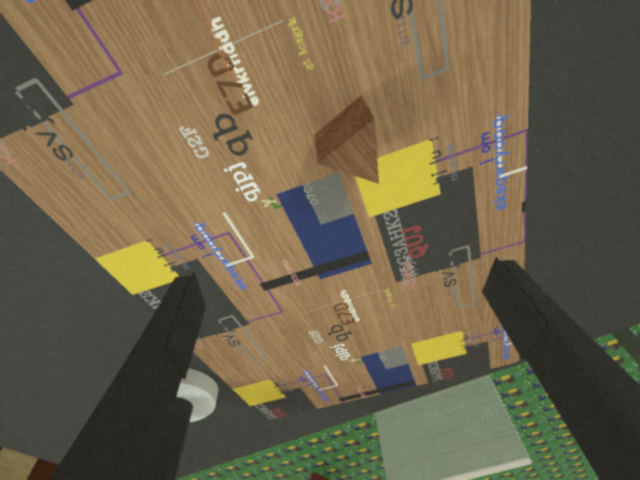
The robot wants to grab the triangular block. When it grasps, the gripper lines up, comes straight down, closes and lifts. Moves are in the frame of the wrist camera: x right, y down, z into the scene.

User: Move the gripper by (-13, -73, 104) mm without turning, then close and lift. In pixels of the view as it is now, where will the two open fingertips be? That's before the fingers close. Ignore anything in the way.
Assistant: (241, 144) and (383, 138)

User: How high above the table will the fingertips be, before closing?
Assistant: 13 mm

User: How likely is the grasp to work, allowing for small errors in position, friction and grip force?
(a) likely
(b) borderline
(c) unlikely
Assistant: b

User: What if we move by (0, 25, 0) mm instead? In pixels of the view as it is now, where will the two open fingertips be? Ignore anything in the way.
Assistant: (200, 372) and (488, 355)

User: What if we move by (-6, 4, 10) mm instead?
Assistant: (195, 296) and (456, 283)

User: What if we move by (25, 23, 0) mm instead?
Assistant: (283, 365) and (568, 349)

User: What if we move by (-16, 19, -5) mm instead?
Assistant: (136, 361) and (440, 343)
